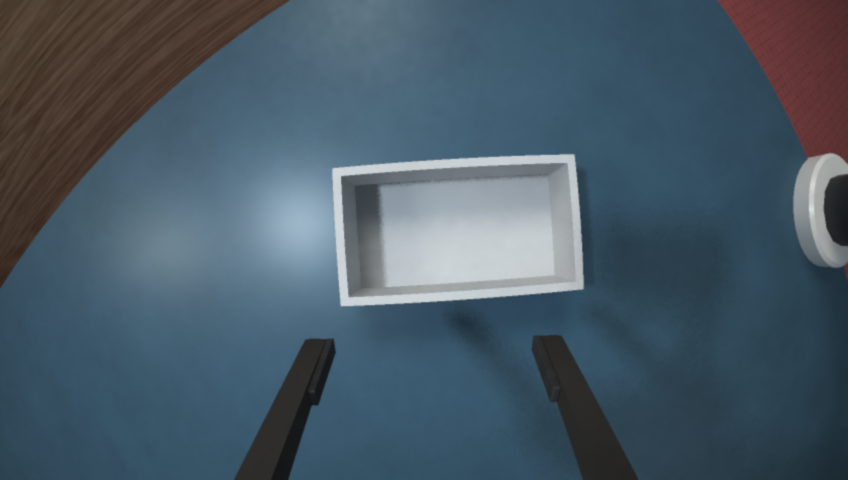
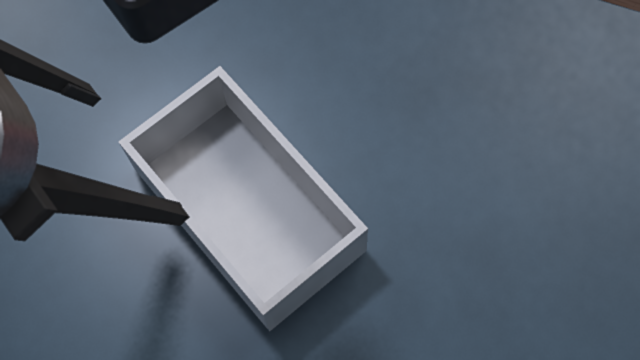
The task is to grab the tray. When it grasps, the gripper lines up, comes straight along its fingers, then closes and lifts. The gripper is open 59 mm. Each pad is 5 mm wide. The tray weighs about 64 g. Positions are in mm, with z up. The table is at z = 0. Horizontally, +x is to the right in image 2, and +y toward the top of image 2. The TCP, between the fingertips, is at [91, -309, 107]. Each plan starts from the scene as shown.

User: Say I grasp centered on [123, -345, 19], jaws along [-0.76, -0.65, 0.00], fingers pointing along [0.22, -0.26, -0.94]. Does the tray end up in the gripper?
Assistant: Yes

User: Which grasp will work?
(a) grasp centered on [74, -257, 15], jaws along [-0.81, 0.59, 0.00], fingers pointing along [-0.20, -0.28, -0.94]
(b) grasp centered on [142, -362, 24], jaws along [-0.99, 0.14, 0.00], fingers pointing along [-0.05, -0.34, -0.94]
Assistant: (a)

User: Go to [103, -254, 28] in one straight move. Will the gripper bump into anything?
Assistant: No.

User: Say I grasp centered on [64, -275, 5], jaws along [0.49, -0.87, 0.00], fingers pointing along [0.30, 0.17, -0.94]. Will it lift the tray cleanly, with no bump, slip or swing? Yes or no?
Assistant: No

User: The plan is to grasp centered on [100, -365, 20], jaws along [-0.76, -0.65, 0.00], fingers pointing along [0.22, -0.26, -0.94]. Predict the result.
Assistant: A finger hits the tray on the way in.

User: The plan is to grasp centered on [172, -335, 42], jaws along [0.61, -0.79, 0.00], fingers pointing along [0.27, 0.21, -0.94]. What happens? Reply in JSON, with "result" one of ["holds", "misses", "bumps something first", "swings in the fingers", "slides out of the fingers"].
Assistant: {"result": "misses"}

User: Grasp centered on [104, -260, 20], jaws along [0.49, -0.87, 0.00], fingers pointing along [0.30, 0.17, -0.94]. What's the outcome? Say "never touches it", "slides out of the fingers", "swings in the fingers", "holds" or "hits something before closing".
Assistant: holds

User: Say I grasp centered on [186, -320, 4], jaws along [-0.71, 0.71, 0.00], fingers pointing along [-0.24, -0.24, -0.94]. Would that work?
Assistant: No

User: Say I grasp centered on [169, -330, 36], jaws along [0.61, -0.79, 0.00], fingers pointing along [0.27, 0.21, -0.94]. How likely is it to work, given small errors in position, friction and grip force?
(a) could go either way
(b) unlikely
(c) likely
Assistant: a
